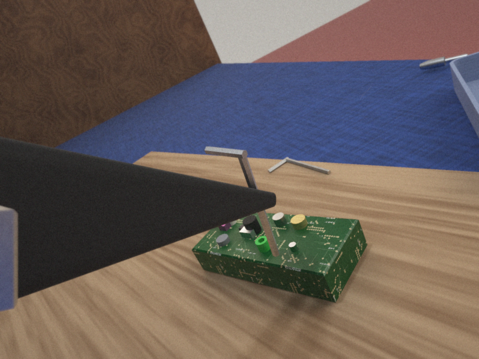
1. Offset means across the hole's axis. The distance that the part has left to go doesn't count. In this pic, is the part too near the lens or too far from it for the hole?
Too near

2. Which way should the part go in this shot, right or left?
It should go left.

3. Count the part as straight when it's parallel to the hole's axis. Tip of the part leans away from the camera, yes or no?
Yes

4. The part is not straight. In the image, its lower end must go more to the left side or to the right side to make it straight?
right
